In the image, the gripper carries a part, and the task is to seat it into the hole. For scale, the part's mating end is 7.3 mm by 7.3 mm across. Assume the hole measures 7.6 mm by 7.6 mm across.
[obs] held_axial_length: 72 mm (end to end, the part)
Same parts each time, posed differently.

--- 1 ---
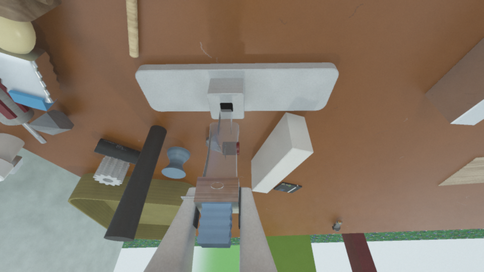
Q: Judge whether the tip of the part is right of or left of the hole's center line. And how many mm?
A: 0 mm
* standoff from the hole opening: 5 mm

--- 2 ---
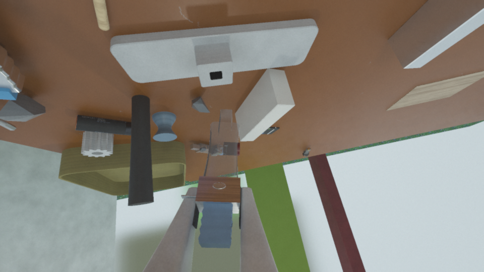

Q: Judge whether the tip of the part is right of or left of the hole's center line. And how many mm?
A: right, 3 mm
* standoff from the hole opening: 27 mm

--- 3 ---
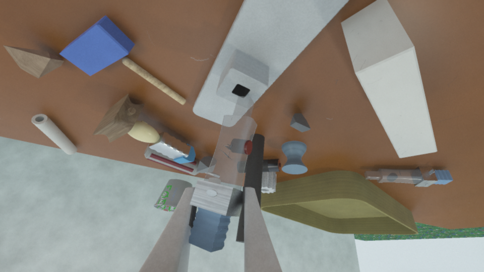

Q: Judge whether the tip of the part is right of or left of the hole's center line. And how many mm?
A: right, 4 mm

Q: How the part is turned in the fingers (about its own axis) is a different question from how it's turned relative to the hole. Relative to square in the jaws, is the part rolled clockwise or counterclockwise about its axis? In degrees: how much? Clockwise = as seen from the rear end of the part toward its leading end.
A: counterclockwise, 20 deg
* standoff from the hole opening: 4 mm
